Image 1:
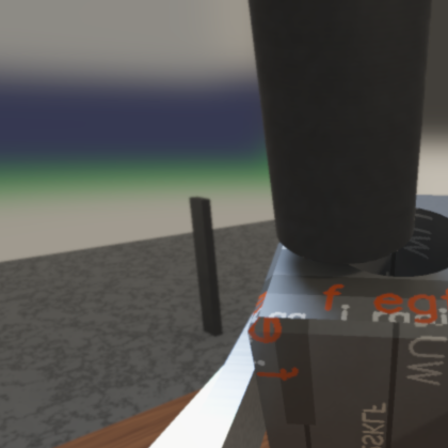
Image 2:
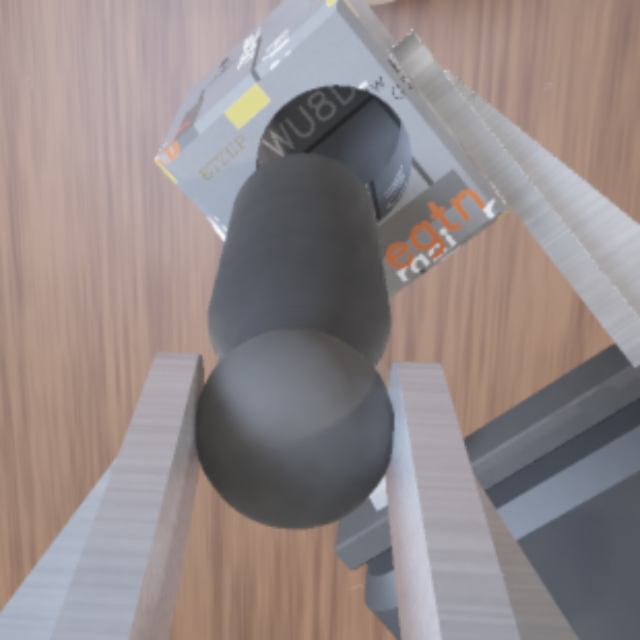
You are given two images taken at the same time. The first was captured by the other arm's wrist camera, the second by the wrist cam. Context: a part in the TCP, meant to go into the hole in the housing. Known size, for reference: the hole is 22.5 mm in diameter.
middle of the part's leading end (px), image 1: (344, 229)
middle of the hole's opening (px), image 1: (398, 237)
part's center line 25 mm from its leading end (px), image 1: (341, 46)
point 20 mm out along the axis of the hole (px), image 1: (406, 108)
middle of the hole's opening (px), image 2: (333, 164)
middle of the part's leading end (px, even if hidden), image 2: (302, 223)
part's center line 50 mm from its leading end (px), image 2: (295, 393)
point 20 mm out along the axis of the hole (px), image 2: (337, 211)
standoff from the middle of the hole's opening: 3.0 mm
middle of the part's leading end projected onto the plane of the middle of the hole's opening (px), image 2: (302, 216)
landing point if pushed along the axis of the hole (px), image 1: (345, 246)
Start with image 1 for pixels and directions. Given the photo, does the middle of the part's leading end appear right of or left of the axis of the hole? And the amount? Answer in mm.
left, 8.5 mm
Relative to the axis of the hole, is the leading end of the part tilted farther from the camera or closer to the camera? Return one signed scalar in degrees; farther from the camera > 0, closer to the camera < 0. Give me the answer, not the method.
-1
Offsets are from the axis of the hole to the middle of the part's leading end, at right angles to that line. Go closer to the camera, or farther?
Farther.
